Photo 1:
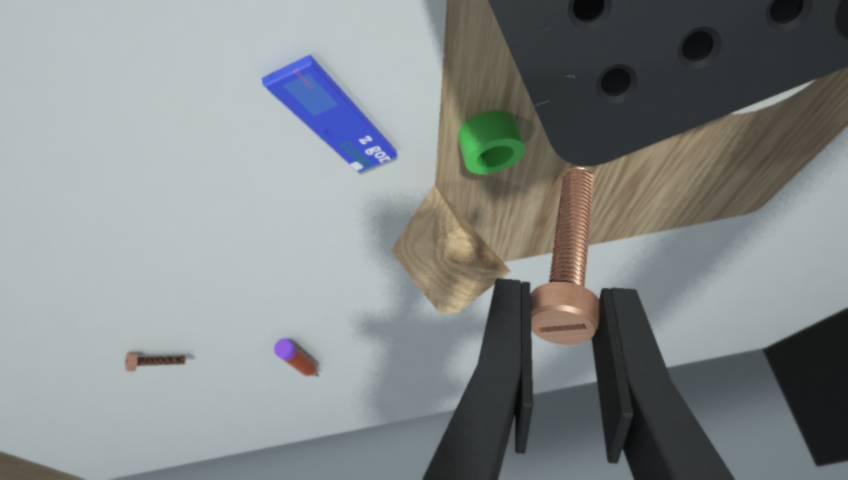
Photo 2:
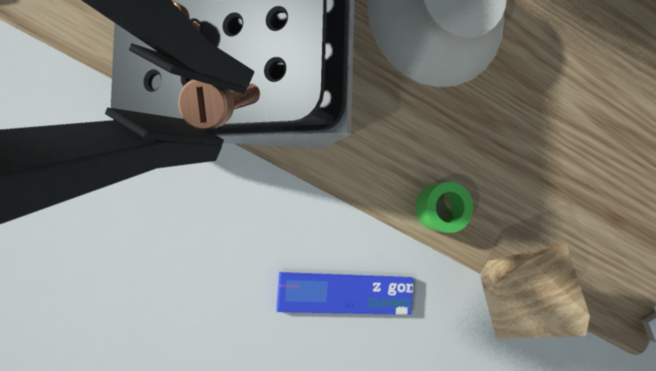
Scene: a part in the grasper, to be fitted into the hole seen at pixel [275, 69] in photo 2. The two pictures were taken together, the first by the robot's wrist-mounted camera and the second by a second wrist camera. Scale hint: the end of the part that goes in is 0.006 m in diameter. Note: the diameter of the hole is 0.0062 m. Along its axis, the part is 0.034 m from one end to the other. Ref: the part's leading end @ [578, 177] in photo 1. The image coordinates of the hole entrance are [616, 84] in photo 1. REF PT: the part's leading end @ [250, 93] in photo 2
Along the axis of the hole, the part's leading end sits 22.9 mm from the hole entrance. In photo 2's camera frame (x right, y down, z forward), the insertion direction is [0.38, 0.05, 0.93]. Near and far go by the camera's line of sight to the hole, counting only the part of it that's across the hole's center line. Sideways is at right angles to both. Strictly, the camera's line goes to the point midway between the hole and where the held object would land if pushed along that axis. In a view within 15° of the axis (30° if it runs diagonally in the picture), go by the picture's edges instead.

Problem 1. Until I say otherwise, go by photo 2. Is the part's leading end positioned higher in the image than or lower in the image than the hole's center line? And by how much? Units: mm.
9.9 mm lower

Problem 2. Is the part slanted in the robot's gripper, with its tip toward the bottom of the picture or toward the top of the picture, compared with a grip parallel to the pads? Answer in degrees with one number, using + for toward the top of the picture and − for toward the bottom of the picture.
6

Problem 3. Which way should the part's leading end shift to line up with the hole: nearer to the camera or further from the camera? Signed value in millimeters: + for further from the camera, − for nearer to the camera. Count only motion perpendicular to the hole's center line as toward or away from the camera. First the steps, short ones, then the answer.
Photo 2: tip at [250, 93], hole at [275, 69]
Photo 1: tip at [578, 177], hole at [616, 84]
Let g be the gap along the axis, d the offset away from photo 2's camera, and s the offset downward in photo 2
s ≈ 9.9 mm
In photo 2 it looks 2.9 mm out along the axis: 0.54 g + 0.84 d - 0.05 s = 2.9
In photo 1 it looks 11.3 mm out along the axis: 0.39 g - 0.74 d - 0.55 s = 11.3
Solving: g = 22.8 mm, d = -10.6 mm
=> 10.6

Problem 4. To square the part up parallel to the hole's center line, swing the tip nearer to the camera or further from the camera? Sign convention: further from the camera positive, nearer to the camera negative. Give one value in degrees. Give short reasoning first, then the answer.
Tip at [250, 93]
30 mm back along its center line: [208, 103]
If it were straight, that would be at [181, 63]
The difference has a component of 34.5 px nearer to the camera
At about 3.59 px/mm, that's 34.5 / 3.59 = 9.6 mm
Its back end leans asin(9.6 / 30) = 19° that way, so its tip points further from the camera
=> -19

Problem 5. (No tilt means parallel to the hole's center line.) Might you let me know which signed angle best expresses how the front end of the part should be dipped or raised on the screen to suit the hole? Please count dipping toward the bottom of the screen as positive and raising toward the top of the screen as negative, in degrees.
+10°

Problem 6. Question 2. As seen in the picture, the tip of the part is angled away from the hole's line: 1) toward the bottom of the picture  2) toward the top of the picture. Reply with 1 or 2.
2
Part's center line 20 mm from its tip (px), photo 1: [569, 259]
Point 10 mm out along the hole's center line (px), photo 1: [626, 100]
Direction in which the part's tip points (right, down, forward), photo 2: [0.17, -0.25, 0.95]
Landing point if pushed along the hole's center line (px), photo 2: [287, 109]
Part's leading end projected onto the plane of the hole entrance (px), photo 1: [563, 130]

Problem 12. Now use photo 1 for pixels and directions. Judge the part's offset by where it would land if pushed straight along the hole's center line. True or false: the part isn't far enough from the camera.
False

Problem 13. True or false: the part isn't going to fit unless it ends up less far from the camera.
True
